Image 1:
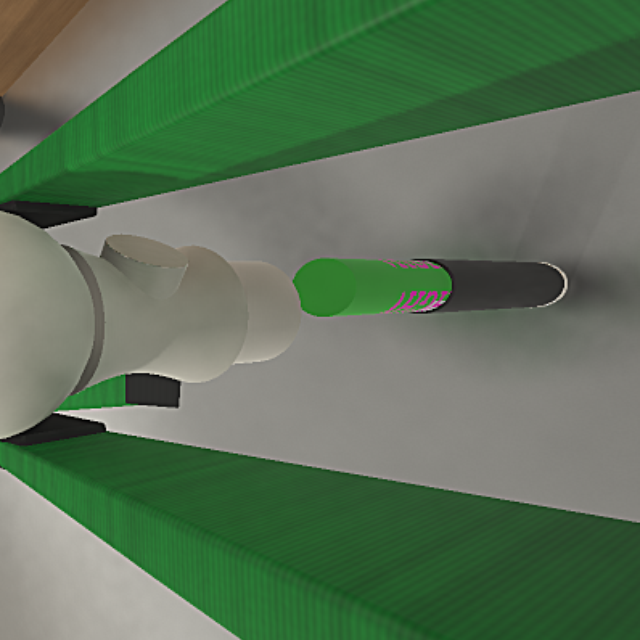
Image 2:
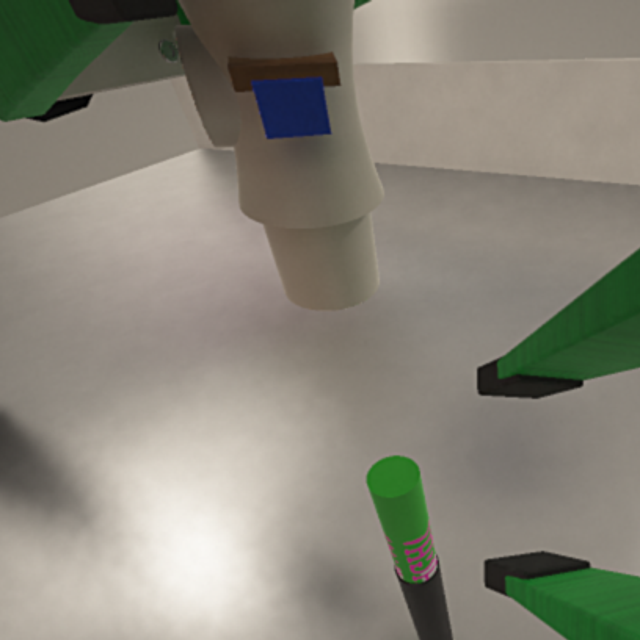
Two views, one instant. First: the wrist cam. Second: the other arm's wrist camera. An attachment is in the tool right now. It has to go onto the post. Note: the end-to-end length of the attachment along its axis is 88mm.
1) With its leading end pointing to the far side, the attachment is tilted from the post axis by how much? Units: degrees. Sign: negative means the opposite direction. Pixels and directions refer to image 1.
-6.1
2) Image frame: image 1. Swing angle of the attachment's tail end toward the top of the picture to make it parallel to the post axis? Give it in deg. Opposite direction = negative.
+0.4
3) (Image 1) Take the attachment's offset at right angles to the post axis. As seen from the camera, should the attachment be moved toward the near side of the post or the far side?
far
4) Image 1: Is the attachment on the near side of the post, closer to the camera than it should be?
Yes
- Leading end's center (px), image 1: x=252, y=311
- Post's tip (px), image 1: x=322, y=287
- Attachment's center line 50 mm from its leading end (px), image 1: x=68, y=319
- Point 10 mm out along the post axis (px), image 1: x=303, y=287
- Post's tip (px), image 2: x=393, y=475
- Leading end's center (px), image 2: x=332, y=284
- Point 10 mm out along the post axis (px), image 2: x=387, y=454
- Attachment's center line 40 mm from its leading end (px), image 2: x=283, y=63
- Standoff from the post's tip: 56.9 mm
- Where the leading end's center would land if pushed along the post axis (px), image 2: x=378, y=445
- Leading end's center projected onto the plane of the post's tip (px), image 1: x=380, y=305
